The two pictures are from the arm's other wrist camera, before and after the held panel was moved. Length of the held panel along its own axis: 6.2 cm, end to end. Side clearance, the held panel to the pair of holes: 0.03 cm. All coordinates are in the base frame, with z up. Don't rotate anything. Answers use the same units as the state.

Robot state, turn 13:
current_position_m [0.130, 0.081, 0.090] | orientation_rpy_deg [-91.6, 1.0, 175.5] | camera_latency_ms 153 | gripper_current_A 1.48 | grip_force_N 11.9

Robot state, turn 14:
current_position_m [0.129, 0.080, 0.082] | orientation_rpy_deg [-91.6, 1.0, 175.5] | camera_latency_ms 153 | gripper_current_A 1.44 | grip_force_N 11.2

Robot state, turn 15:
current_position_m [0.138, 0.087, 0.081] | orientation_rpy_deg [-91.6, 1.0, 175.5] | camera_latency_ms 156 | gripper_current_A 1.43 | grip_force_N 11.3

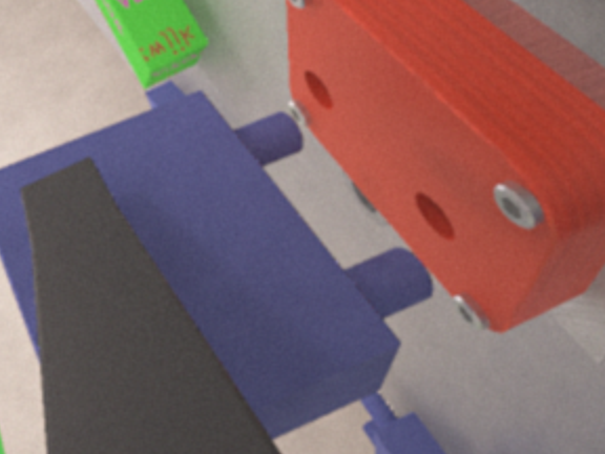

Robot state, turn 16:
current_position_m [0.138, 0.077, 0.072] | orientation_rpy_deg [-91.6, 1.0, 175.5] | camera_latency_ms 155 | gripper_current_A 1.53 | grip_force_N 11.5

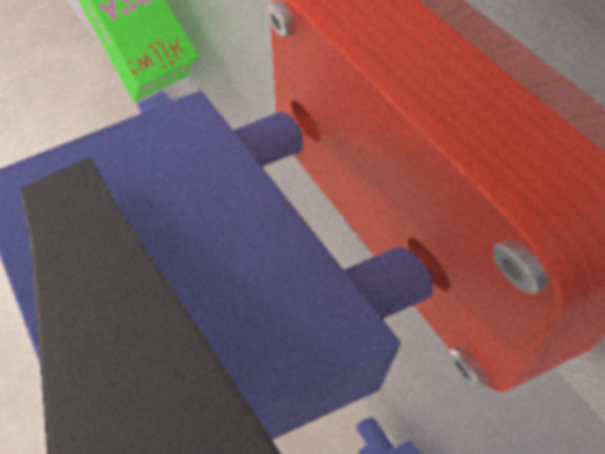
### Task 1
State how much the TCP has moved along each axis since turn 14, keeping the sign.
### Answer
[0.009, -0.003, -0.010]
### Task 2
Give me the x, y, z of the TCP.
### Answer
[0.138, 0.077, 0.072]
